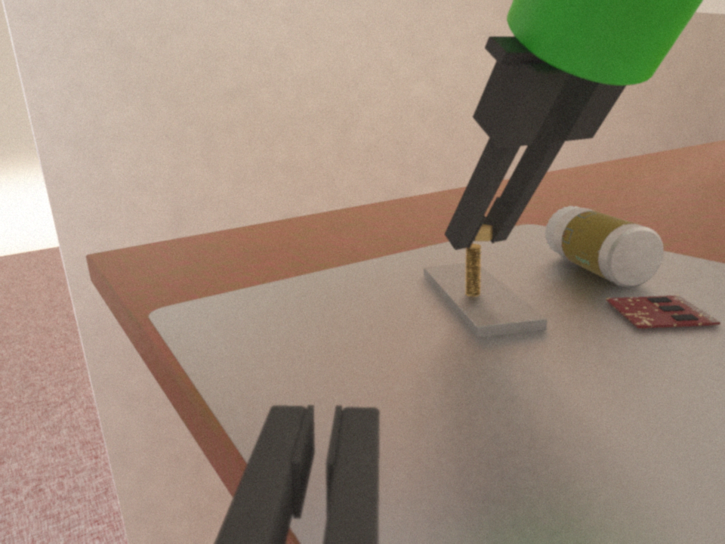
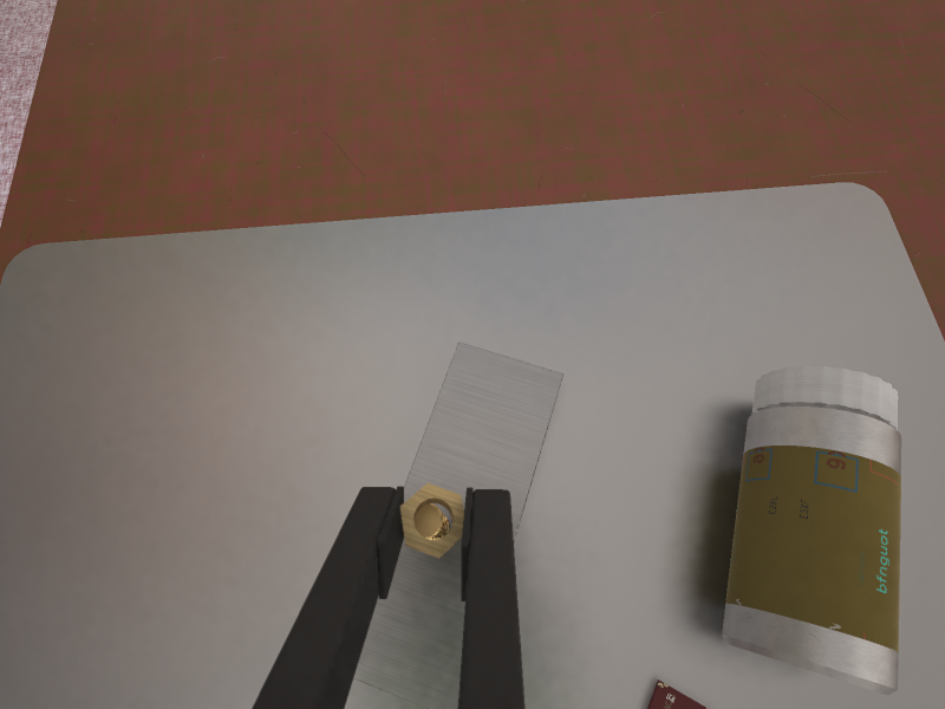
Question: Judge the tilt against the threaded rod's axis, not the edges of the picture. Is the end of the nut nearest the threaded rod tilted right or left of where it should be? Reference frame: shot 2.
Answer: left
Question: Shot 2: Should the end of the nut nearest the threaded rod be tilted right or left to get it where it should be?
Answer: right
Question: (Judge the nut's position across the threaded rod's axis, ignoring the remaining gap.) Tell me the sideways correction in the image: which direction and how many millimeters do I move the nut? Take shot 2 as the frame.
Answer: Left, 3 mm
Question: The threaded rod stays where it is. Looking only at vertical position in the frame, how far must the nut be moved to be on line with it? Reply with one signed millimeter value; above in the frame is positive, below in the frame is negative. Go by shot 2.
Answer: +1 mm
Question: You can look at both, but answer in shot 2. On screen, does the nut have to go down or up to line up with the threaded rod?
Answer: Up
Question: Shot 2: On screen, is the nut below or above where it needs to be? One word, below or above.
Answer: below
